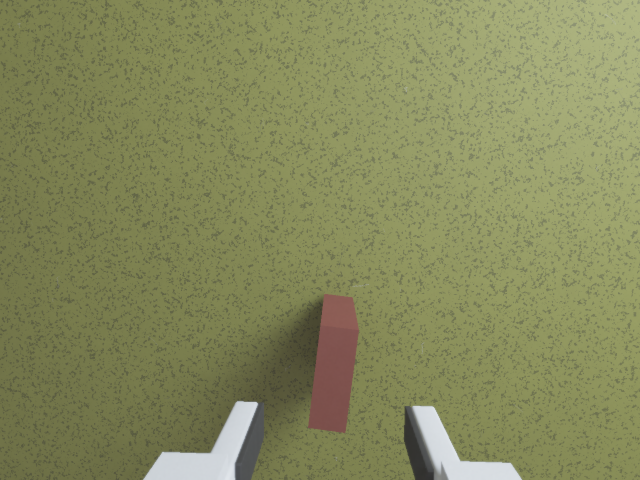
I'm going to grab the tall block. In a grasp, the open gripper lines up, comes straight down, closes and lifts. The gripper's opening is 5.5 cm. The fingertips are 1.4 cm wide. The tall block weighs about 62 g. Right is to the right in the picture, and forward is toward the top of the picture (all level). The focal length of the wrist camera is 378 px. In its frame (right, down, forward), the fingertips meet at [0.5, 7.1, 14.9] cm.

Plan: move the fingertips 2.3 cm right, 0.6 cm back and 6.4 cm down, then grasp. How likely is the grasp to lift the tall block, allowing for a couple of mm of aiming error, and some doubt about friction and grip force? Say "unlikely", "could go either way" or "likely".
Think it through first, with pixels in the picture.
Open fingertips: [325, 366] and [423, 368]
Their height above the table: 4.3 cm
Way in: a finger hits the tall block at [320, 398].
Answer: unlikely

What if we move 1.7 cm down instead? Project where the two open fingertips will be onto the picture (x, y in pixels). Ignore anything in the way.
[271, 397] and [396, 400]

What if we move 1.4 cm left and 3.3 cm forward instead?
[227, 337] and [369, 340]
